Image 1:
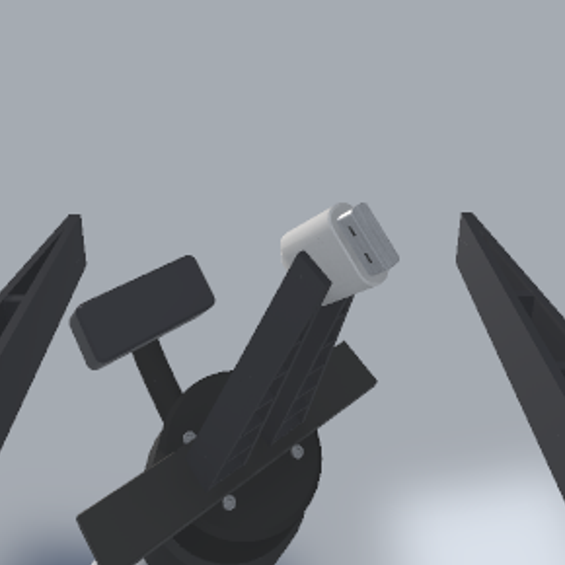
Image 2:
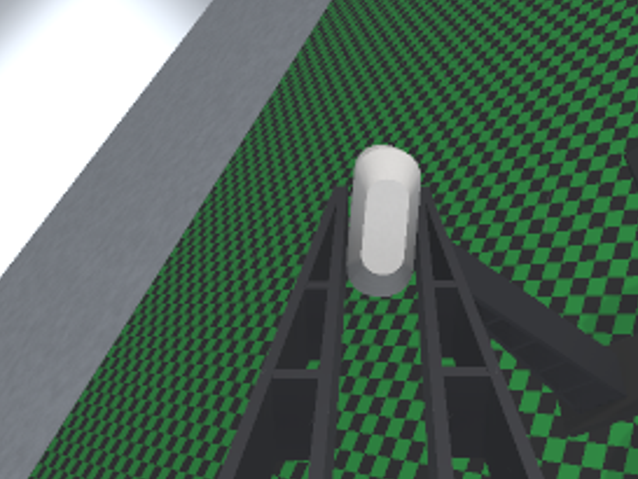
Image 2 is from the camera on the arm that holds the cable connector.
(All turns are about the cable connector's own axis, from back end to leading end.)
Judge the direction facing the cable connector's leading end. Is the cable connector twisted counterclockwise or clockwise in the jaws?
counterclockwise
